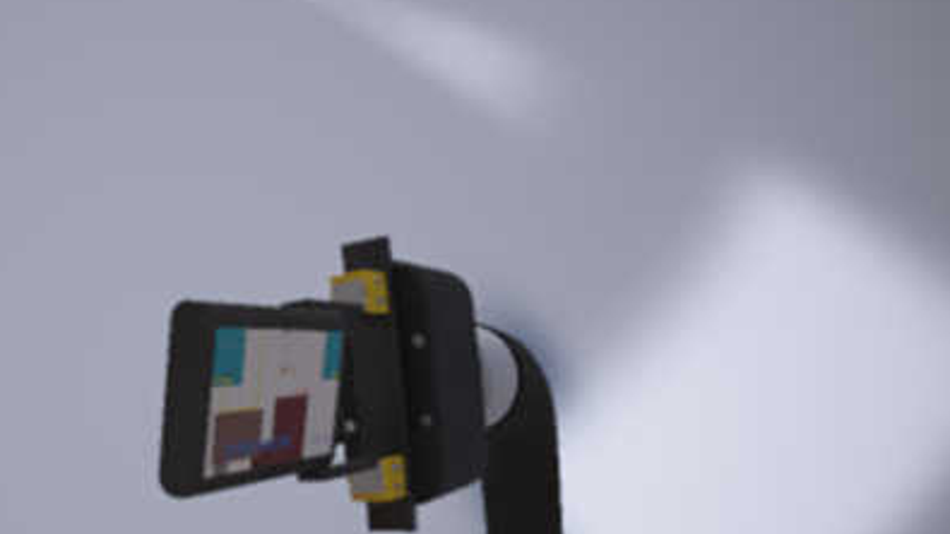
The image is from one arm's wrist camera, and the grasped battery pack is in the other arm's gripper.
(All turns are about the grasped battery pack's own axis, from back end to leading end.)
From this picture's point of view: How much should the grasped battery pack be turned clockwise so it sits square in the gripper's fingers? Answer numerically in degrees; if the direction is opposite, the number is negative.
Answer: -13.0
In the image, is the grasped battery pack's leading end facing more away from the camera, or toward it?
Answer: Toward
